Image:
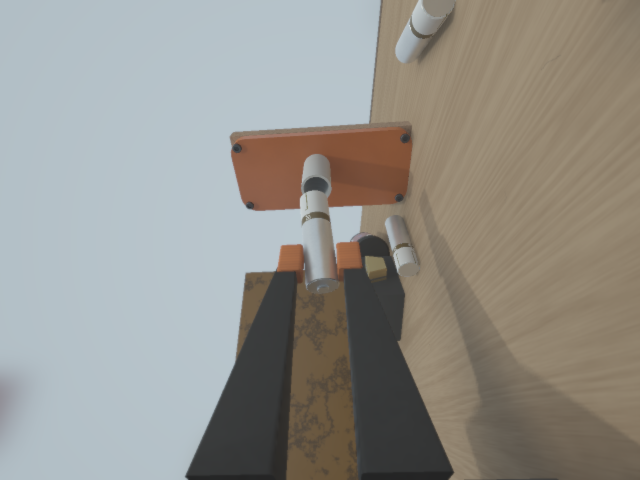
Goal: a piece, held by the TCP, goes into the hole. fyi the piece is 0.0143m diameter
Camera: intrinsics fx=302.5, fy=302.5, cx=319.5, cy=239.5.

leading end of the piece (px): [313, 199]

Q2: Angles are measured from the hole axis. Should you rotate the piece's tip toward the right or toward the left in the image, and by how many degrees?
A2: Toward the right, 6°

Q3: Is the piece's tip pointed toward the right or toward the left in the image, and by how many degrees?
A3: Toward the left, 6°
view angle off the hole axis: 26 degrees
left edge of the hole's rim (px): [303, 188]

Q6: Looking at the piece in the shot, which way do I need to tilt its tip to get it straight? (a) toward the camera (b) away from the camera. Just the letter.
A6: b
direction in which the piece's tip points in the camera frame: [-0.09, -0.81, 0.58]
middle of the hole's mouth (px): [316, 188]

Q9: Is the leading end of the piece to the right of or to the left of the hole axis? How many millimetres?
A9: 1 mm left

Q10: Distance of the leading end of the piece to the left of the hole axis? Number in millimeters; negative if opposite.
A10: 1

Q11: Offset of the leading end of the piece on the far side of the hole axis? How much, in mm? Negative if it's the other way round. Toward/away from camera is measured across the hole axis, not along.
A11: -6

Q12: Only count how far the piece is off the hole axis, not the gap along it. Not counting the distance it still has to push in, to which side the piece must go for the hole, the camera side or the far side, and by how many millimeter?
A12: To the far side, 6 mm.
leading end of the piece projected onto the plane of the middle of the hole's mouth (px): [314, 179]
